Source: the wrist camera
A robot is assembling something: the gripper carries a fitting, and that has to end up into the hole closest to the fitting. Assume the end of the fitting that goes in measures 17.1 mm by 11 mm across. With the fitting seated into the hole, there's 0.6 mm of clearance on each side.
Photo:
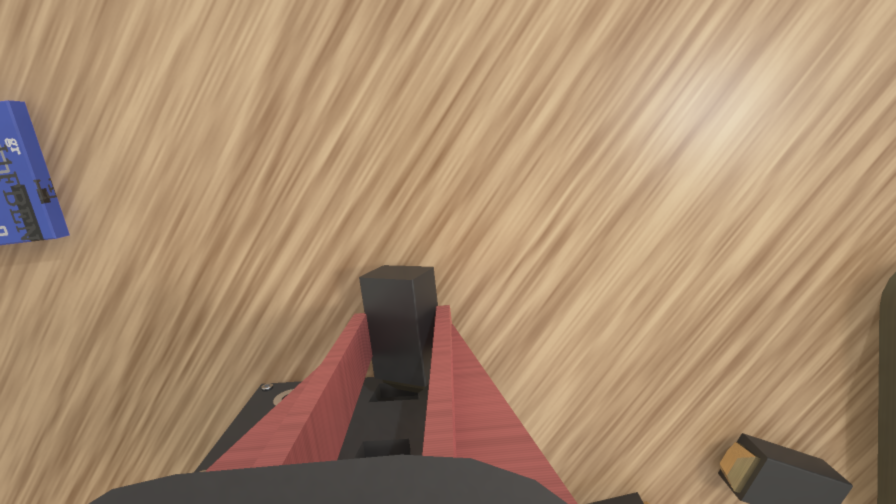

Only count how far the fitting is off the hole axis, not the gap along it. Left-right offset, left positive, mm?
-6.0 mm

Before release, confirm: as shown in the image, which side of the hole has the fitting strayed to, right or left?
Right

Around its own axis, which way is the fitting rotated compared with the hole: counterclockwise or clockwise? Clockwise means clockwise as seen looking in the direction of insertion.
clockwise

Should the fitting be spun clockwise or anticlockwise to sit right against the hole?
anticlockwise

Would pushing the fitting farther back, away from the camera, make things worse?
No
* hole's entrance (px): (396, 391)
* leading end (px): (411, 387)
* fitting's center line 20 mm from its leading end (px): (405, 336)
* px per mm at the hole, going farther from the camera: 1.5
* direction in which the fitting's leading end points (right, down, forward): [0.10, 0.97, 0.23]
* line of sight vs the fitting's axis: 61°
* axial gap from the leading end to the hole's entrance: 2.2 mm
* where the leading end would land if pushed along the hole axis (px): (412, 392)
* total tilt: 2°
